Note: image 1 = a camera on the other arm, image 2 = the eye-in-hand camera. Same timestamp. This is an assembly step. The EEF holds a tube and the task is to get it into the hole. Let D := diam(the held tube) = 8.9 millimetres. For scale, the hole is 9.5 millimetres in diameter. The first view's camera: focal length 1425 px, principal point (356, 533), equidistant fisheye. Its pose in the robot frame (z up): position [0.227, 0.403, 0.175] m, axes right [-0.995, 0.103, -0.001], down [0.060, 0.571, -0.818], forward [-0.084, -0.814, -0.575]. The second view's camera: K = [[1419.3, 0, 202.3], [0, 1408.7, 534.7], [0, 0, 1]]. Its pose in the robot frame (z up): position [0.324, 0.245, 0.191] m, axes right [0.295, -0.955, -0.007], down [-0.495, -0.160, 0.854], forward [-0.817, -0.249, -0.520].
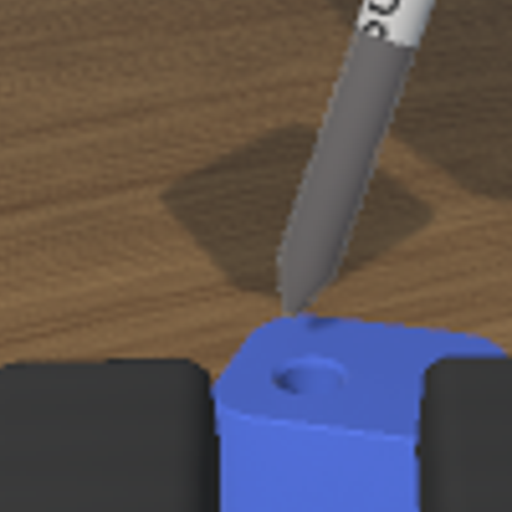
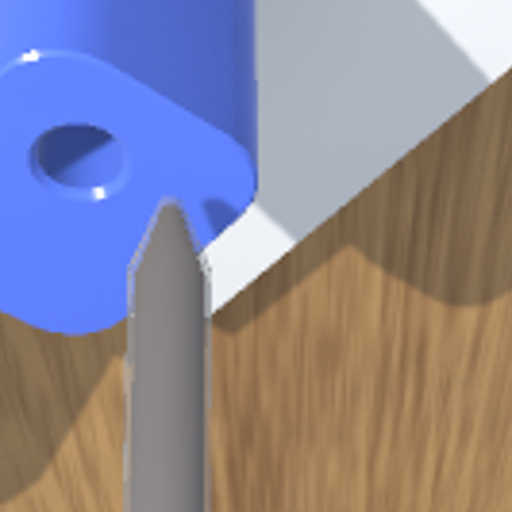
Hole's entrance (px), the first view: (310, 375)
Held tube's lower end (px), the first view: (289, 316)
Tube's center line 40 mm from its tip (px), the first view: (379, 59)
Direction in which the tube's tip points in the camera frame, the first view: [-0.32, 0.84, 0.43]
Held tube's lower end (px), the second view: (171, 200)
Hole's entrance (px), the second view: (80, 163)
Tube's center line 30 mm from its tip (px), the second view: (166, 472)
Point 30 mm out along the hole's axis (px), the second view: (64, 383)
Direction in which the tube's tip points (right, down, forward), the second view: [0.01, -0.98, 0.19]
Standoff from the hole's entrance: 4.7 mm
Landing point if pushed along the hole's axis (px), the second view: (172, 169)
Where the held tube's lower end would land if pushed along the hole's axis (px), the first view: (290, 345)
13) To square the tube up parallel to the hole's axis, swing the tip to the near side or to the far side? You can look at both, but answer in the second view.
Far side
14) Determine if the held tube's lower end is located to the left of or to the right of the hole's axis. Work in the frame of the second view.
Right
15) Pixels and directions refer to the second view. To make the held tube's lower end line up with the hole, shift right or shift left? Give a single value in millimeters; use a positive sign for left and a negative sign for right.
+9.9
